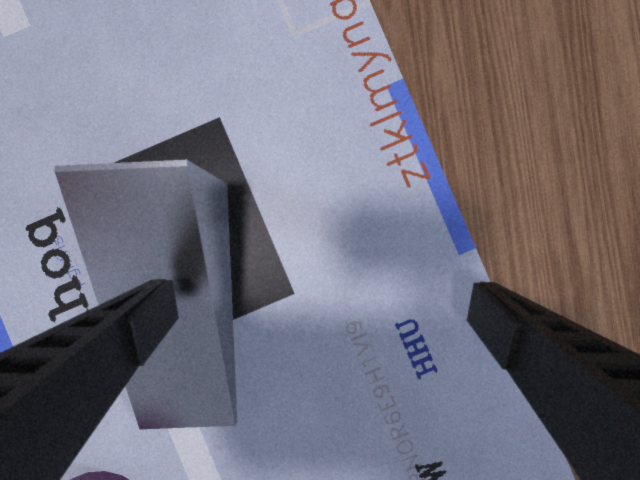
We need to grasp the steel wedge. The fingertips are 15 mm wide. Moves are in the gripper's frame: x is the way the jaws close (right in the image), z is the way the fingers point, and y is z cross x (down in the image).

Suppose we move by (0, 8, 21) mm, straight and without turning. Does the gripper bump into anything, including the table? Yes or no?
Yes
